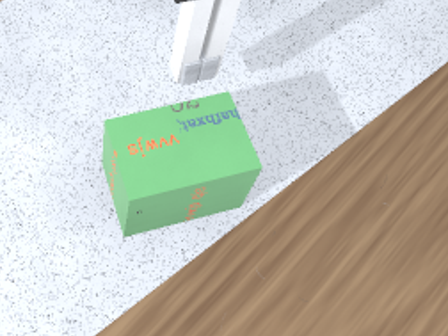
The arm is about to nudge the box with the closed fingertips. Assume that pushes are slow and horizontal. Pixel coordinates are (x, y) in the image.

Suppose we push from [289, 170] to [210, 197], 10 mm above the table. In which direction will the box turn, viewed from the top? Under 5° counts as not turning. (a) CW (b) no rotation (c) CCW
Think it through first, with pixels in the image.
In the image, it goes mostly left.
The center of mass is at [175, 165]. Projected to the push's height, it's at [171, 178].
The push's line passes below the center of mass.
Pushing left, below the center of mass, turns it clockwise.
Answer: a
